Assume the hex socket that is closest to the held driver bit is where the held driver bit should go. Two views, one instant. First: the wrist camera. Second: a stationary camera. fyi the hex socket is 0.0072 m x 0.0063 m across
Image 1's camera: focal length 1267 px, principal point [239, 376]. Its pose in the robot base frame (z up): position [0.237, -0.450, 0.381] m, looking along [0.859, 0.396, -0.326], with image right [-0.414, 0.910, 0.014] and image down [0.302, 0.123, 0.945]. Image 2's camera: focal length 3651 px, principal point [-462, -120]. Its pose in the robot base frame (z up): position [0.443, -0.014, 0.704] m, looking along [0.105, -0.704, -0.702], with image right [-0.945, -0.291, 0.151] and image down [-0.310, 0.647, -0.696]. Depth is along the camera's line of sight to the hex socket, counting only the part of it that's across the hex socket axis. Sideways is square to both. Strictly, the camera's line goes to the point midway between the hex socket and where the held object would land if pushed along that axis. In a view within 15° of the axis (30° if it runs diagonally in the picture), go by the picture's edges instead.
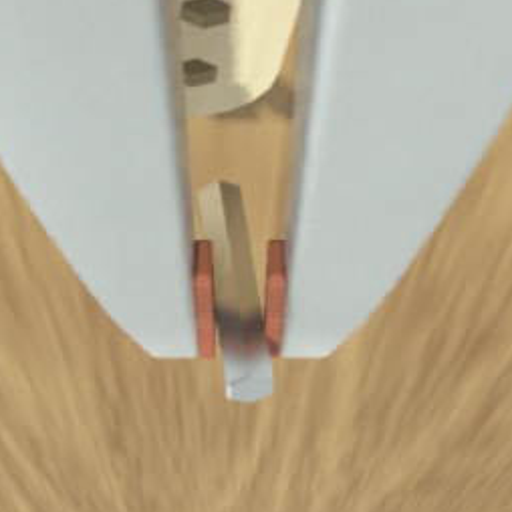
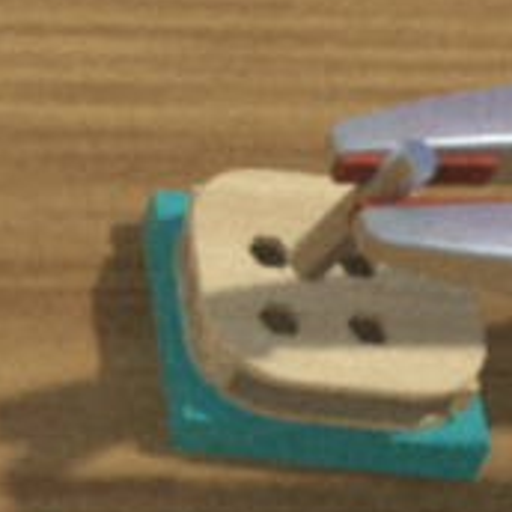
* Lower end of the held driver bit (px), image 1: [218, 194]
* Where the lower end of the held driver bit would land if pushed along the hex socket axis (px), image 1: [217, 83]
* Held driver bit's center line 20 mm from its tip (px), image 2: [378, 194]
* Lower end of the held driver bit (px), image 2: [303, 265]
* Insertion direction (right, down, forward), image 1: [-0.01, -0.95, 0.33]
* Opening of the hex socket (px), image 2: [280, 318]
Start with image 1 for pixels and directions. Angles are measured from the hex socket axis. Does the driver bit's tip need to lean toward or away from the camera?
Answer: It needs to lean toward the camera.
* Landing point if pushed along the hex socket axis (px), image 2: [269, 335]
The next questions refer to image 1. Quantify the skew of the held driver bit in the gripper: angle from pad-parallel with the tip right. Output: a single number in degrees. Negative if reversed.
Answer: -8
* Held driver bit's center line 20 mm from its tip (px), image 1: [238, 316]
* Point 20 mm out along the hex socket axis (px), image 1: [194, 206]
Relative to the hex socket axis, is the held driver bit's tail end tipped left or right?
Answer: Right
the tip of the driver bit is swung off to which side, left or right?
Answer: left
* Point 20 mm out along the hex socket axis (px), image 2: [320, 235]
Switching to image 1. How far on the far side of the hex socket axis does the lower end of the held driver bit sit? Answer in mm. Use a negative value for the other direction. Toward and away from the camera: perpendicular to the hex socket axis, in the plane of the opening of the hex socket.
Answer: +2.5
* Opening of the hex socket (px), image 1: [193, 73]
